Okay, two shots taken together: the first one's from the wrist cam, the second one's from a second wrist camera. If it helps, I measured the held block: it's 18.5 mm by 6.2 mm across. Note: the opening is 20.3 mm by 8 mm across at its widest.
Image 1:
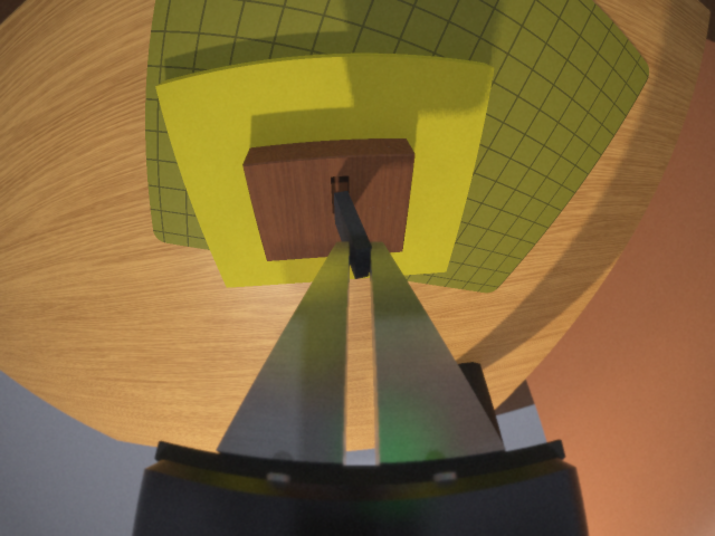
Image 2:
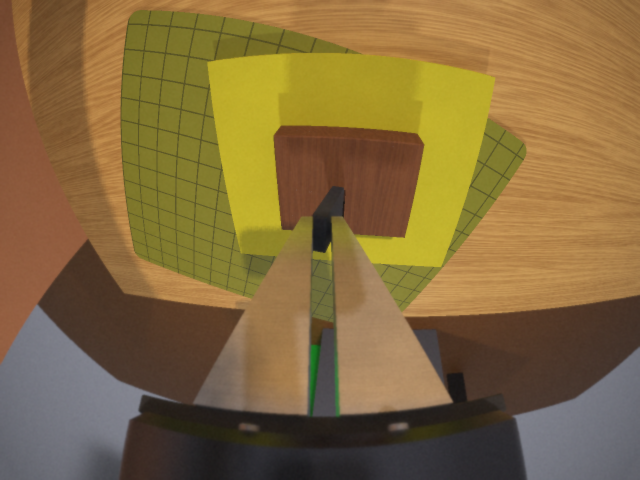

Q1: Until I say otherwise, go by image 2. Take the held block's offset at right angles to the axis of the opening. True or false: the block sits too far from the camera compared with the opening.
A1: False

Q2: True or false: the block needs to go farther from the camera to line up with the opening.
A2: True

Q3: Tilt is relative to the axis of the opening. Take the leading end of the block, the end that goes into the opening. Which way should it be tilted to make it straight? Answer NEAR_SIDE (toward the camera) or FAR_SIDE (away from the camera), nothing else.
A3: NEAR_SIDE

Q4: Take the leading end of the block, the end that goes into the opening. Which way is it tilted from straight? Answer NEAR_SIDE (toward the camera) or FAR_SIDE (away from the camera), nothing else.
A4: FAR_SIDE

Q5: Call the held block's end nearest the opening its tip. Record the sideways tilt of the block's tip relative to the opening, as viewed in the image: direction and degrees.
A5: Right, 11°

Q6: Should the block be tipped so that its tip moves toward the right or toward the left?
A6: Its tip should move toward the left.

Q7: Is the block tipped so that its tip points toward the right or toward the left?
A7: Its tip points toward the right.
